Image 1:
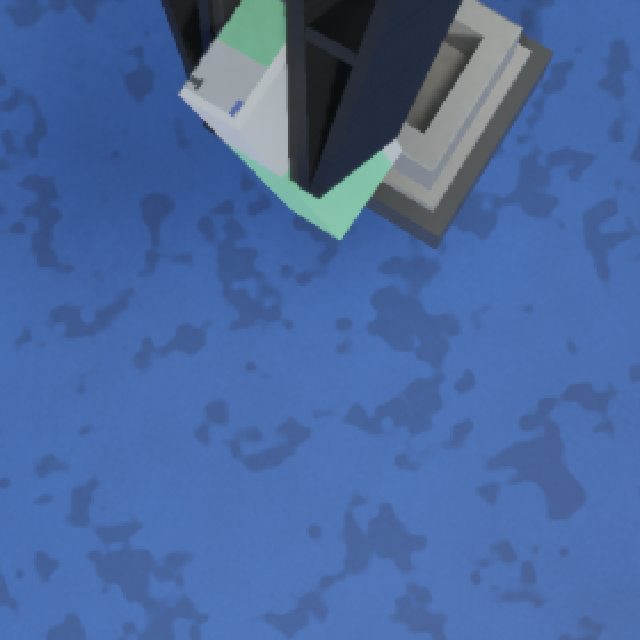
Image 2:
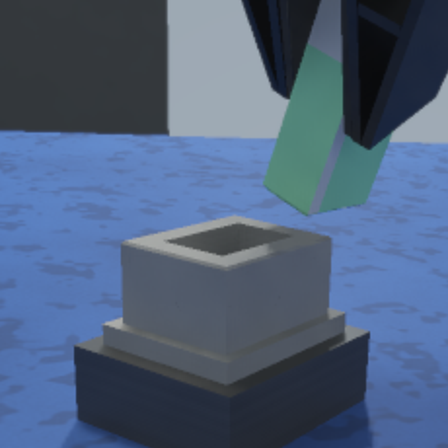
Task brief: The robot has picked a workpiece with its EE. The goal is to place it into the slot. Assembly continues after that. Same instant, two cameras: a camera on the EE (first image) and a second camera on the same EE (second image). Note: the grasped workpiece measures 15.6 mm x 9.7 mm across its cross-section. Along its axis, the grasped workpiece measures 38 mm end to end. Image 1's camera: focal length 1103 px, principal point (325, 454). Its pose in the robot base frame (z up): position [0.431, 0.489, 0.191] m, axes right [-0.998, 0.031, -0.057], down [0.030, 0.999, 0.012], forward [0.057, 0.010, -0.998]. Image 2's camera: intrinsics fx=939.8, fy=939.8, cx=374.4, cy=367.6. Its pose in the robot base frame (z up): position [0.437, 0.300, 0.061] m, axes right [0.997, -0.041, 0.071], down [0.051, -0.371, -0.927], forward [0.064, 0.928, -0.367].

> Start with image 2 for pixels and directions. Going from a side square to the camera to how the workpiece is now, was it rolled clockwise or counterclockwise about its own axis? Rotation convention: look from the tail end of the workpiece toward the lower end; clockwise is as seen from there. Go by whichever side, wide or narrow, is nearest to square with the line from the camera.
clockwise
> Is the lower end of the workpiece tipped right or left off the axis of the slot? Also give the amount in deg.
left, 15 degrees
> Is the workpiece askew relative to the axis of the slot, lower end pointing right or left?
left
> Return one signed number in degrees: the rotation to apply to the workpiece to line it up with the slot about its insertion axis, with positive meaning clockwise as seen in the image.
-3
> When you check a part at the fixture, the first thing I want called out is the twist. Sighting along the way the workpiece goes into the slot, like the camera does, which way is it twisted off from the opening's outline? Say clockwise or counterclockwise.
clockwise
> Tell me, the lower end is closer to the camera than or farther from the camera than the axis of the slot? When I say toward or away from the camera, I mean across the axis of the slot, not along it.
farther
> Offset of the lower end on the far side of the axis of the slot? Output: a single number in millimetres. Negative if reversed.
16.6
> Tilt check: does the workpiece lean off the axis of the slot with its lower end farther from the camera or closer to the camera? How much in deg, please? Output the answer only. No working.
farther, 12 degrees
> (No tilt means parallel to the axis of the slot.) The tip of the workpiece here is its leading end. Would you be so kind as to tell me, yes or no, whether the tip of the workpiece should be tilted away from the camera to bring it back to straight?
No
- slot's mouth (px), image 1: (422, 66)
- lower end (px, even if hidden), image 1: (347, 182)
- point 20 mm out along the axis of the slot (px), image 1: (427, 13)
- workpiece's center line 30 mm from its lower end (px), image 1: (269, 84)
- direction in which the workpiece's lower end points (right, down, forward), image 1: [0.33, 0.16, 0.93]
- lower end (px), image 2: (314, 198)
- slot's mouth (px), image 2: (231, 238)
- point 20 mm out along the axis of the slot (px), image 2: (233, 95)
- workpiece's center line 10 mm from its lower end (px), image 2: (333, 142)
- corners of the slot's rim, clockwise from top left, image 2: (162, 241), (238, 222), (295, 235), (222, 256)
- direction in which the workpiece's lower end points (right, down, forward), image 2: [-0.34, 0.80, 0.50]
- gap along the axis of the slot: 3.0 mm
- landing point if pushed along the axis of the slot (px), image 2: (313, 217)
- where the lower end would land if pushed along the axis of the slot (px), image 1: (348, 186)
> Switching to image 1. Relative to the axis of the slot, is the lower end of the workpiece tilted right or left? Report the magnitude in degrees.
right, 16 degrees
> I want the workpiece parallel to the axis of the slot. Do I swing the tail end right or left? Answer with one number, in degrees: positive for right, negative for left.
16
